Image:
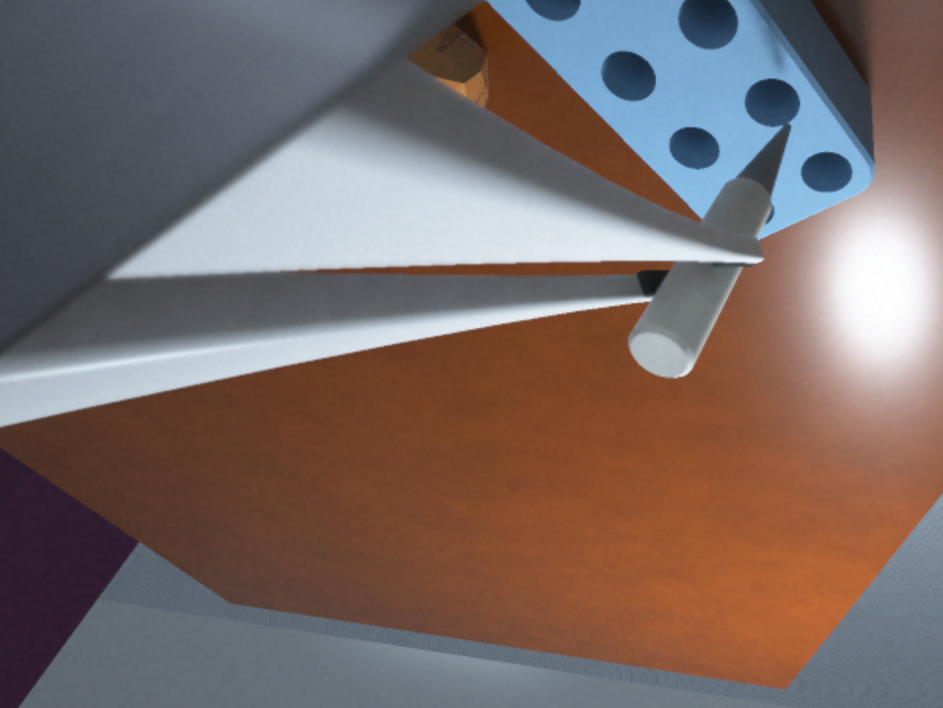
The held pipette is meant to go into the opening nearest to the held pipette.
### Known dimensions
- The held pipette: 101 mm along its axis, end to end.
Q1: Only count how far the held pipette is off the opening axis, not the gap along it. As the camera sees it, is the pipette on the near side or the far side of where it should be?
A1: the far side

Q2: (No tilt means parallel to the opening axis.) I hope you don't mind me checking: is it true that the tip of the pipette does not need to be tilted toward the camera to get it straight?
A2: No

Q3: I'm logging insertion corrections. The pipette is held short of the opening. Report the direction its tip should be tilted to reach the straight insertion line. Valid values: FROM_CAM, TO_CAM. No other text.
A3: TO_CAM

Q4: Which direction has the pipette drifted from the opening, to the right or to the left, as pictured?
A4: It has drifted to the right.

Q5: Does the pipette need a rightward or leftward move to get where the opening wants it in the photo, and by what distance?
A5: Leftward, 6 mm

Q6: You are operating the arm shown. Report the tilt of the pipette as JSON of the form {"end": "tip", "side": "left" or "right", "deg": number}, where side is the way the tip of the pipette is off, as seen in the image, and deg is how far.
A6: {"end": "tip", "side": "right", "deg": 12}

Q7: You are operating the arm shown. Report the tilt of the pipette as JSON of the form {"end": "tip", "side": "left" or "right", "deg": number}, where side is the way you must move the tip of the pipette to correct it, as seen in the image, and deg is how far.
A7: {"end": "tip", "side": "left", "deg": 12}

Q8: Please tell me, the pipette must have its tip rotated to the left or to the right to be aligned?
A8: To the left.
